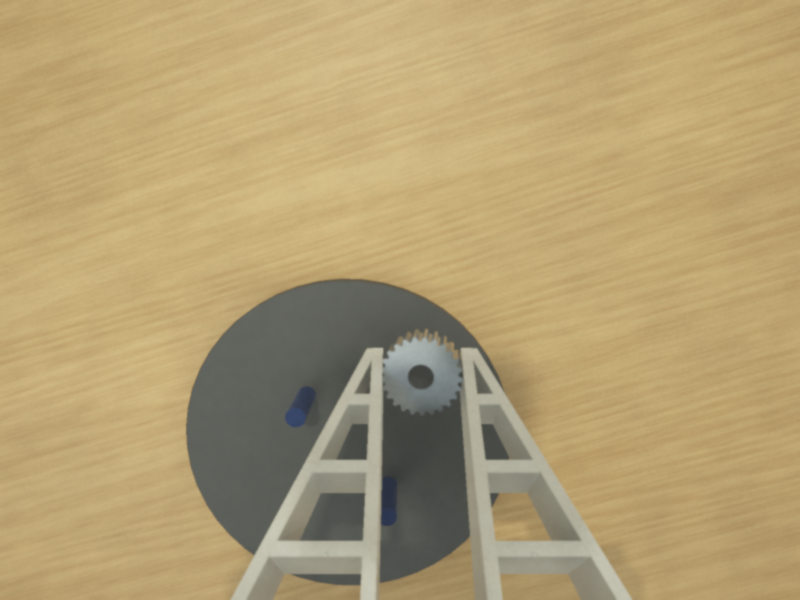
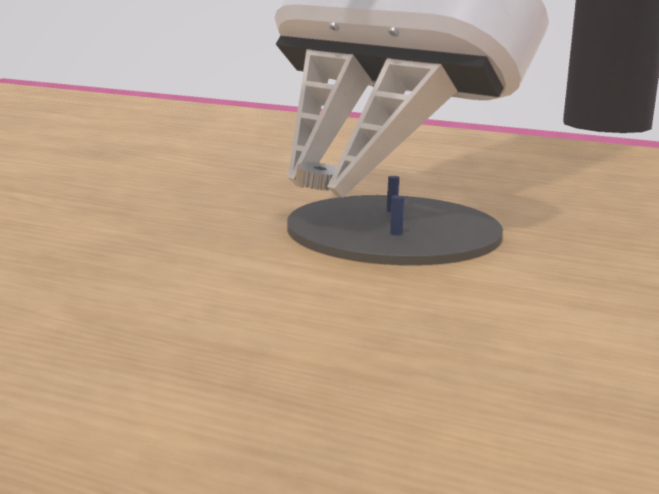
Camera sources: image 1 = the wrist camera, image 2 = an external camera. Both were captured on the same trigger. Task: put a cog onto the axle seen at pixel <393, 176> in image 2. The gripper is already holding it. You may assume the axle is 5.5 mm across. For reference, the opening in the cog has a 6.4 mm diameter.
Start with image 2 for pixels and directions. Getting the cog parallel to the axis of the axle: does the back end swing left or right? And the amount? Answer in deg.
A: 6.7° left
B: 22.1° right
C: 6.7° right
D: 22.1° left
A

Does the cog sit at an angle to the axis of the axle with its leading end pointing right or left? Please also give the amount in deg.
Left, 6.7°

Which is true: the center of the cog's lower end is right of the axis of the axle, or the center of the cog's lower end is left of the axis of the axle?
Left

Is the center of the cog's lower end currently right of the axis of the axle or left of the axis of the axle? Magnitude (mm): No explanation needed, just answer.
Left, 35 mm

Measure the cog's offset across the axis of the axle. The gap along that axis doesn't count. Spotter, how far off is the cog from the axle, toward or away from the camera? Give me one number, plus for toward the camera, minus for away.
+28 mm

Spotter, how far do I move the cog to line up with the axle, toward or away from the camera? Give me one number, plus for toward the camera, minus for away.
-28 mm
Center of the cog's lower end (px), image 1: (422, 366)
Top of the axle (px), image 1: (386, 517)
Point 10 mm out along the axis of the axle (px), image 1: (385, 540)
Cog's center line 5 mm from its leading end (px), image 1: (421, 374)
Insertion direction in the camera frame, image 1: [0.00, -0.17, 0.99]
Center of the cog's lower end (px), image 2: (317, 183)
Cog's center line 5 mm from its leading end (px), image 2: (319, 172)
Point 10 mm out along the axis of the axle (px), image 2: (394, 156)
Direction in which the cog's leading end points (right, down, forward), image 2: [-0.14, 0.93, 0.34]
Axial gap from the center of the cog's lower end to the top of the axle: 2 mm
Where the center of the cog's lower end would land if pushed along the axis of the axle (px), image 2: (317, 188)
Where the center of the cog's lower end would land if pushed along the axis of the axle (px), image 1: (422, 364)
